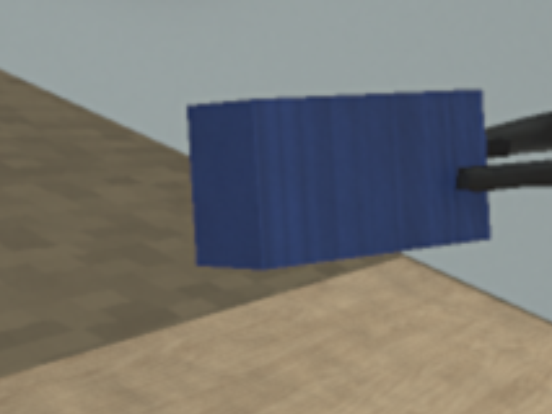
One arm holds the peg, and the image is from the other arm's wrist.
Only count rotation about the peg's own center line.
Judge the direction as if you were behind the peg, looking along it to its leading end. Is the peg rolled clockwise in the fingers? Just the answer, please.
Yes
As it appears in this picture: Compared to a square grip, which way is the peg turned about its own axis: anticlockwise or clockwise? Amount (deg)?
13° anticlockwise
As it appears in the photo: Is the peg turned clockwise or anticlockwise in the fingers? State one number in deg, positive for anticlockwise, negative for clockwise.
13
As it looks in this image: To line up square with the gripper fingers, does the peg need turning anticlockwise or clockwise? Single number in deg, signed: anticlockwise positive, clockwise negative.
-13
